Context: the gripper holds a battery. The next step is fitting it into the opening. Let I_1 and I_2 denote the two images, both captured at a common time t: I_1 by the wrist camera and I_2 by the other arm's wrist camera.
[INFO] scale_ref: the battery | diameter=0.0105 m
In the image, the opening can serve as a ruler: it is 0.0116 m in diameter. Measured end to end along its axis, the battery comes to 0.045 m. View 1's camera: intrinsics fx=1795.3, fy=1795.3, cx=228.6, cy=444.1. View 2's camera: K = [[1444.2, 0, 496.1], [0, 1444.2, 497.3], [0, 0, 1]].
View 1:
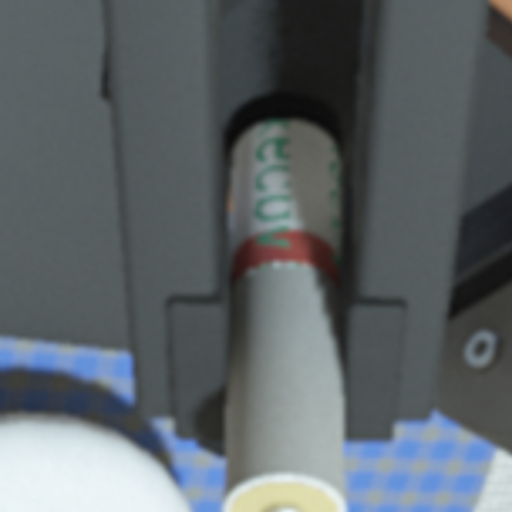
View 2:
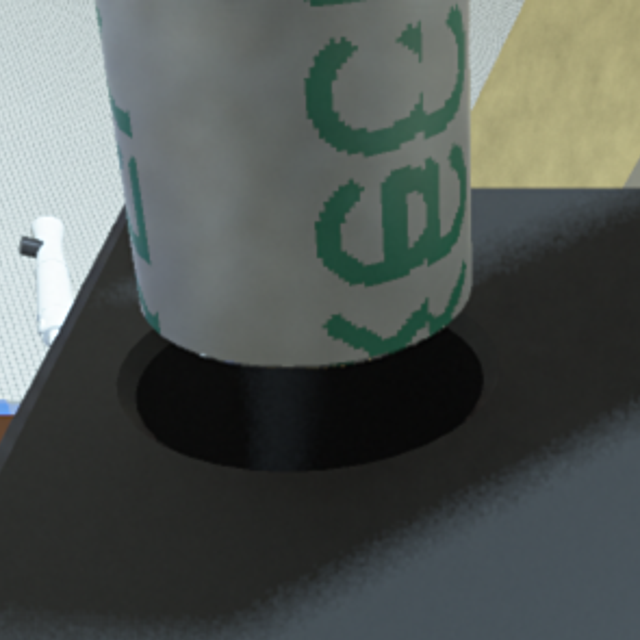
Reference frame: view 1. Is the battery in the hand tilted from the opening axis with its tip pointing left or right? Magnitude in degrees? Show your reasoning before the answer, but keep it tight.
Tip at (285, 156)
30 mm back along its center line: (284, 388)
If it were straight, that would be at (284, 389)
The difference has a component of 0.1 px left
At about 11.0 px/mm, that's 0.1 / 11.0 = 0.0 mm
Its rear end leans asin(0.0 / 30) = 0° that way
Answer: 0 degrees

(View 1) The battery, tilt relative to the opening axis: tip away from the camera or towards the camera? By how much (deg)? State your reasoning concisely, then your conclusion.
If it were straight, the battery would be seen about 44° from end-on
It's seen about 44° from end-on
Its rear end leans 44 - 44 = 0°
Answer: 0 degrees
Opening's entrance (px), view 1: (283, 137)
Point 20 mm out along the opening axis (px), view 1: (282, 284)
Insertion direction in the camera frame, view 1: [0.02, -0.80, 0.60]
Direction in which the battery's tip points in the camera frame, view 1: [0.02, -0.80, 0.60]
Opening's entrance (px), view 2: (310, 366)
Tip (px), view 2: (308, 296)
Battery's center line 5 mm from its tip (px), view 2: (296, 146)
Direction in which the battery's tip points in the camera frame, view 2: [0.00, 0.82, 0.57]
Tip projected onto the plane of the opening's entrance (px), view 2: (314, 369)
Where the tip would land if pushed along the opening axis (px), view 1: (285, 137)
